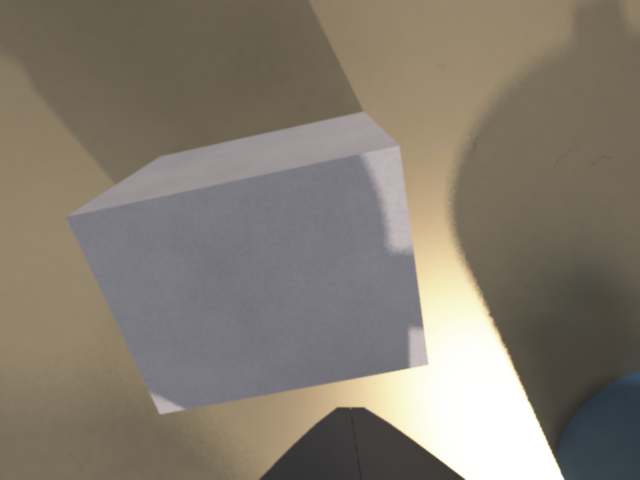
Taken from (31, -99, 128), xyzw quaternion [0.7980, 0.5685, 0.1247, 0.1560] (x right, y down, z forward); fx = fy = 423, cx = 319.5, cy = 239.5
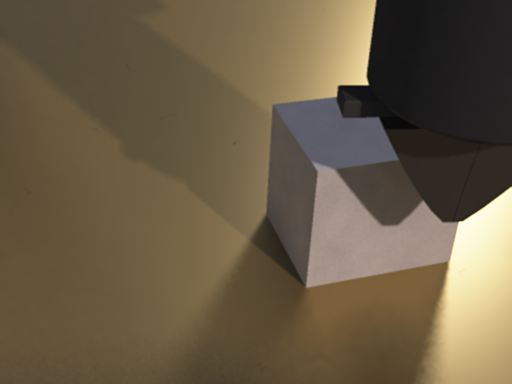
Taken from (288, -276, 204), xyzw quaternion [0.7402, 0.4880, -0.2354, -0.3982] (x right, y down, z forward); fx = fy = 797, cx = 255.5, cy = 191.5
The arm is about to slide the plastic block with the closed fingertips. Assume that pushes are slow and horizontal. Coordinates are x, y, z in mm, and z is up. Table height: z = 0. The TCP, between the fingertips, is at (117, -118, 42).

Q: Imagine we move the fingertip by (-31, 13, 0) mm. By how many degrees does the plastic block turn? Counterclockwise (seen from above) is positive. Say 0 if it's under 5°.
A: 16

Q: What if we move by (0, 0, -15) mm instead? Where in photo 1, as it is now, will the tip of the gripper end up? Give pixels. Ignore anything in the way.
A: (345, 378)

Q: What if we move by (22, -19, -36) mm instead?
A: (311, 396)

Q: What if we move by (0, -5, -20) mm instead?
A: (328, 369)

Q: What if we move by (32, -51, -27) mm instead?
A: (238, 454)
